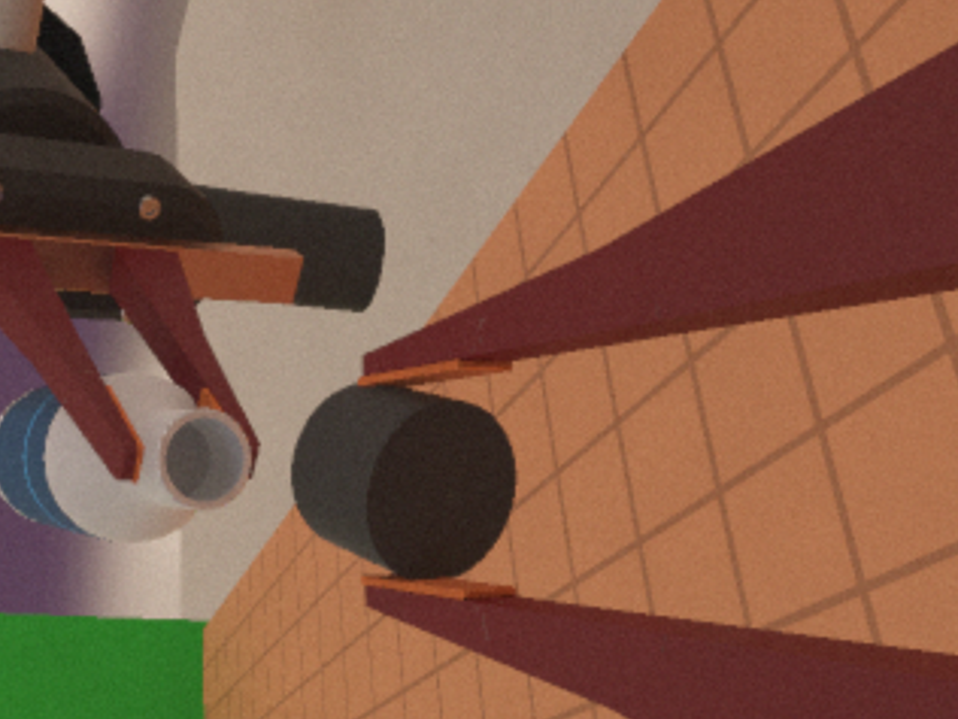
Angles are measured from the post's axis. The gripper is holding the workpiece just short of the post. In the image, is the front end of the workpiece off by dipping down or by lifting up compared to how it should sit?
up
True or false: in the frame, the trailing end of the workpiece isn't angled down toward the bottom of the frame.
False
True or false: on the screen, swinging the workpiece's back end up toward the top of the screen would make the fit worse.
False
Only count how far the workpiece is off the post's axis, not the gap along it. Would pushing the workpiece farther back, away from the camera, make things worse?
Yes
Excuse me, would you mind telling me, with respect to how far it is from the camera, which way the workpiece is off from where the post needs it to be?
Too far from the camera
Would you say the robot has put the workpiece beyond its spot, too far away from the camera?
Yes
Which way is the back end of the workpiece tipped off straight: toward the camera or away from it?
The back end is tipped away from the camera.
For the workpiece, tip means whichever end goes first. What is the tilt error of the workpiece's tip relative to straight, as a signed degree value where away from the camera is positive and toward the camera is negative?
-4°
